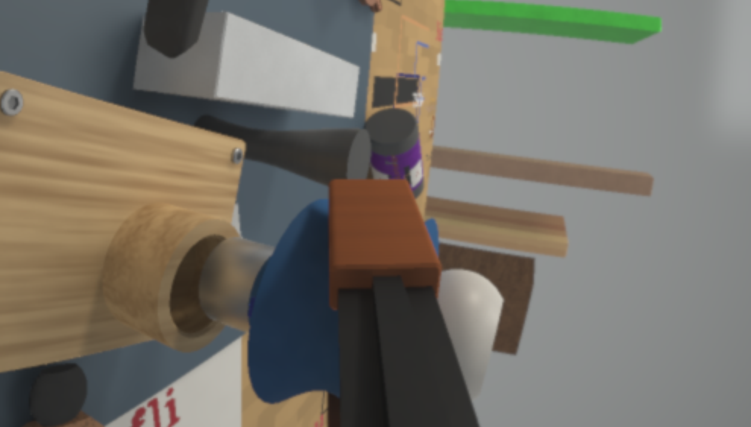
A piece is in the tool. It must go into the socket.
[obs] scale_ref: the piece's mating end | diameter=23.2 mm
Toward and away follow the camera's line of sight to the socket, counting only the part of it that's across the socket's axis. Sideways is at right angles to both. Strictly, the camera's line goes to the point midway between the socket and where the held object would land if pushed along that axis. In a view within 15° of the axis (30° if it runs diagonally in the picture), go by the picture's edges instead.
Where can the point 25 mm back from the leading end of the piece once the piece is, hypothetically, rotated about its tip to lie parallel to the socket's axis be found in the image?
(309, 304)
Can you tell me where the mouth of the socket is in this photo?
(205, 287)
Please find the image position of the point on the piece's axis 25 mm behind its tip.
(309, 304)
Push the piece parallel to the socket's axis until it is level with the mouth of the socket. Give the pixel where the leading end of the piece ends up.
(218, 276)
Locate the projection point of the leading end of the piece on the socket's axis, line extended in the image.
(211, 289)
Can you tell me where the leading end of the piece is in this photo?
(224, 278)
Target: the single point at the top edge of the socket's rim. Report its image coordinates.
(221, 239)
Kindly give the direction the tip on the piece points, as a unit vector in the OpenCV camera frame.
[-0.90, -0.11, 0.41]
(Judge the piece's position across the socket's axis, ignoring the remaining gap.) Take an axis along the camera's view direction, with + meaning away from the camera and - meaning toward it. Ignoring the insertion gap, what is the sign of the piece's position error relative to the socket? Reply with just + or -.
+
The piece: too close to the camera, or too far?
Too far
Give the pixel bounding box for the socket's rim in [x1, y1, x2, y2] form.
[172, 238, 234, 334]
